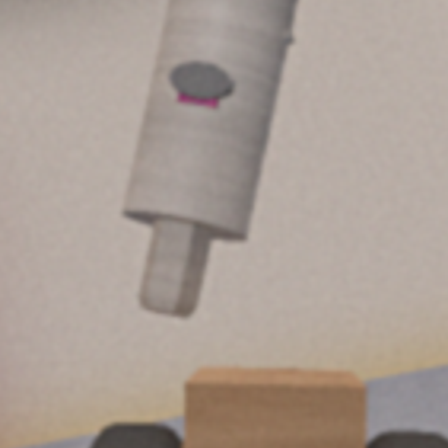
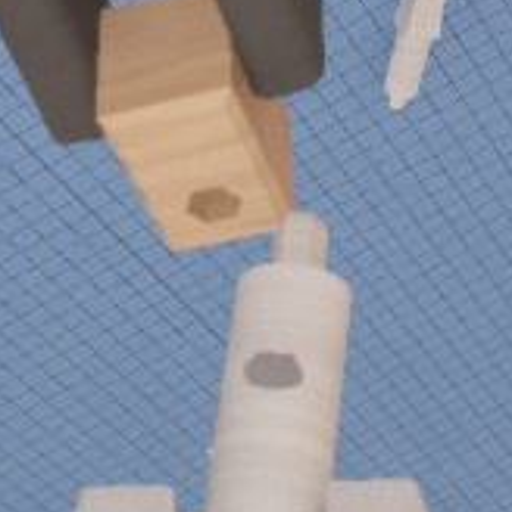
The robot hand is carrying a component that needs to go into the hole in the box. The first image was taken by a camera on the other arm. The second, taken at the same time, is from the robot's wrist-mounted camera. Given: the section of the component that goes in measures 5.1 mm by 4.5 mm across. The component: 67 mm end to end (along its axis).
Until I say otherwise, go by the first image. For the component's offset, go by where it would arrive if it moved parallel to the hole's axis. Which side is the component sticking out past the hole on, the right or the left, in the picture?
left

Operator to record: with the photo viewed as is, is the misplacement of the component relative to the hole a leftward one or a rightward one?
Leftward

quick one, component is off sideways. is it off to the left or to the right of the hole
to the left

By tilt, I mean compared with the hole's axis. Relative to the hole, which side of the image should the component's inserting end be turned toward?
Right

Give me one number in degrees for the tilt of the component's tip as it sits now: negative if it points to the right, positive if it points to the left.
+11°

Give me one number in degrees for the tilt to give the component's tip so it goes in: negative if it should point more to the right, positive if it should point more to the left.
-11°

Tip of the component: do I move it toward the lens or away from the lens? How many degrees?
Away from the lens, 4°
